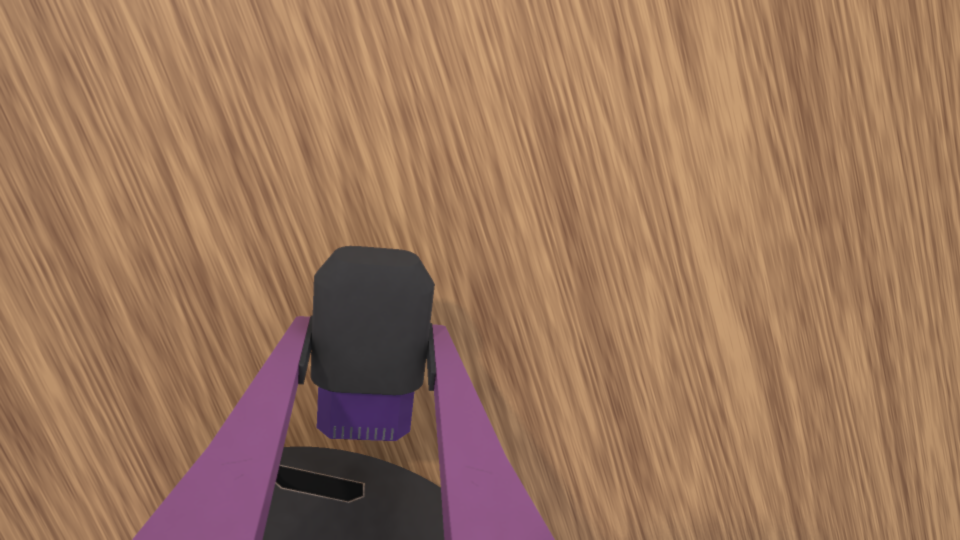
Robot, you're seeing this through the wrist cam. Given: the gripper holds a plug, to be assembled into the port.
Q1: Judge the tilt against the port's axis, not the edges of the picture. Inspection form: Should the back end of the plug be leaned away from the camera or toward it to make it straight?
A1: The back end should be leaned 15.1° away from the camera.
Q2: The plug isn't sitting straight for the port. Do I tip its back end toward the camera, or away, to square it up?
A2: Away
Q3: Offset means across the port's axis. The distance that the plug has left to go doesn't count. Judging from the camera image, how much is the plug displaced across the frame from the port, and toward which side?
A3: 7.0 mm toward the right
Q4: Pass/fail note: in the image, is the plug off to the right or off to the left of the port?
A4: Off to the right
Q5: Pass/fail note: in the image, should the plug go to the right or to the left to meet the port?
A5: To the left
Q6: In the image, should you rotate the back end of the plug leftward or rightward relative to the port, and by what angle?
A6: Rightward, 10.8°
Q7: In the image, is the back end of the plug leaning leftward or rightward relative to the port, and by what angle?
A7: Leftward, 10.8°
